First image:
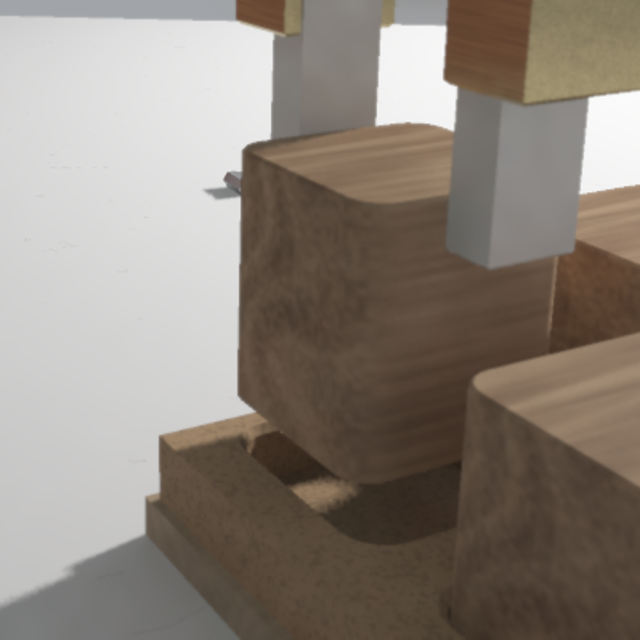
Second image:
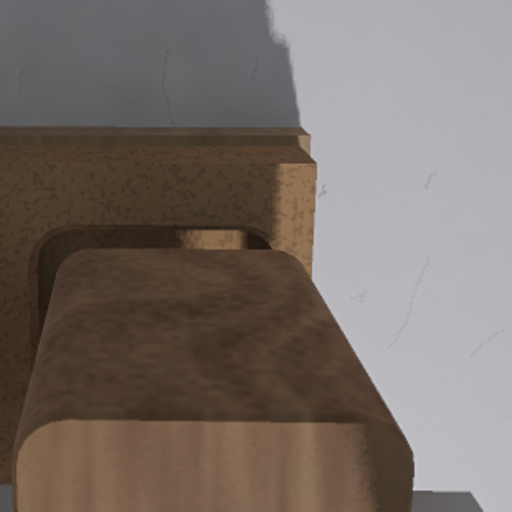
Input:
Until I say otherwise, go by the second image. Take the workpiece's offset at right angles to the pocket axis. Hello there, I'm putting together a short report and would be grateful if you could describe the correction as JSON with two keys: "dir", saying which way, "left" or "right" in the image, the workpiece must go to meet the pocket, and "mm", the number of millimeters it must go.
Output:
{"dir": "left", "mm": 5}
